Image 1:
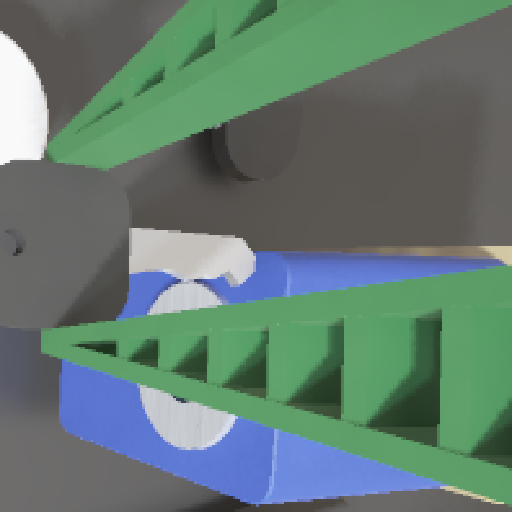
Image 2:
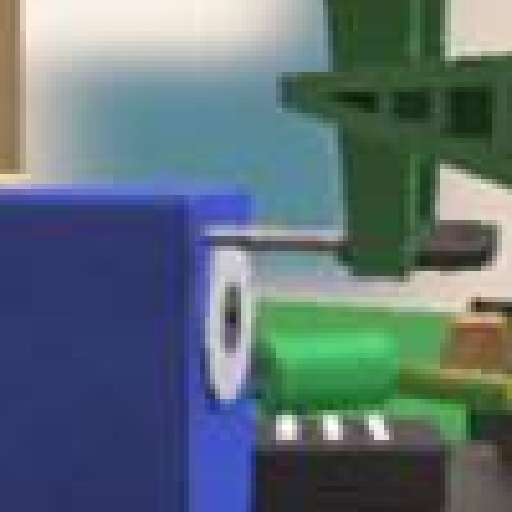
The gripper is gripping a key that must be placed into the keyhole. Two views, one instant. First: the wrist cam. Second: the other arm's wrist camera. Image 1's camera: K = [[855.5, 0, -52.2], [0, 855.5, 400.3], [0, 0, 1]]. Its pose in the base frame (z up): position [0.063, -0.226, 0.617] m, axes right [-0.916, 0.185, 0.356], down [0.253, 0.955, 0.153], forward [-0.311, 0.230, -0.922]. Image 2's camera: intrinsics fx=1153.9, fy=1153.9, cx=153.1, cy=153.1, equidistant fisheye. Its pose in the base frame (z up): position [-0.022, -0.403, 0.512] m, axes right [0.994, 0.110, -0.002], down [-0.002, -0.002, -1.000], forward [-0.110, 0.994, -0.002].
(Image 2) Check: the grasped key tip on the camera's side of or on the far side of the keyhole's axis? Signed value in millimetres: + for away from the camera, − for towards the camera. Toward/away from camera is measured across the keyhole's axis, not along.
-21.2
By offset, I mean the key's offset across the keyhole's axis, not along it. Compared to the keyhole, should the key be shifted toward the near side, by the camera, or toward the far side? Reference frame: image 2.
Toward the far side, 21.2 mm.
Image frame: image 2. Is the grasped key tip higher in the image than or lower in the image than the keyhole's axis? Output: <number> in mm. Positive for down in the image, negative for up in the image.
-14.5
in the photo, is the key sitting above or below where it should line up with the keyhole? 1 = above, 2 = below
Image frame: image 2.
1
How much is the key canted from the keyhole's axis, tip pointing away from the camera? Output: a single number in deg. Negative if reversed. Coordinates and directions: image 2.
+2.6
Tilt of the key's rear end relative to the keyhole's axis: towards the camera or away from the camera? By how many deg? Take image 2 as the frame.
towards, 2.6°
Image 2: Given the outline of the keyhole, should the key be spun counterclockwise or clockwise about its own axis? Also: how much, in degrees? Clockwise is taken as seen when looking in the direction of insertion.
clockwise, 7.6°
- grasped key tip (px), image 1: (250, 264)
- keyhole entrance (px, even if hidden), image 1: (183, 366)
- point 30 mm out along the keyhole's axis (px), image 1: (43, 369)
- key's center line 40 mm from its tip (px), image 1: (38, 246)
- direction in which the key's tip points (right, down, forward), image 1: [0.94, 0.01, 0.35]
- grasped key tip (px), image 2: (203, 236)
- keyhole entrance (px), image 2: (231, 317)
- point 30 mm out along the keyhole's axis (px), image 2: (389, 323)
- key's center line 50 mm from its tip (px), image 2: (496, 245)
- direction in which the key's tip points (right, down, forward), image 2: [-0.93, -0.01, 0.37]
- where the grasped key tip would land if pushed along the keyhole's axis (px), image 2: (202, 236)
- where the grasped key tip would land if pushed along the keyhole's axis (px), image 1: (251, 264)
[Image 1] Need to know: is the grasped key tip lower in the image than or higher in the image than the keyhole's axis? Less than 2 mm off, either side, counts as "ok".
higher
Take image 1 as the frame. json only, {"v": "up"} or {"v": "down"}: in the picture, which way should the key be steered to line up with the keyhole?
{"v": "down"}
